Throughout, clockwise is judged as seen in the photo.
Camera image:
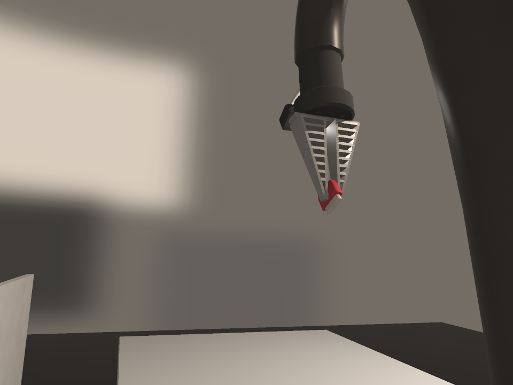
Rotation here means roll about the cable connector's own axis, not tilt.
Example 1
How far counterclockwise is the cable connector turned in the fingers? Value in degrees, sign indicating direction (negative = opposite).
-11
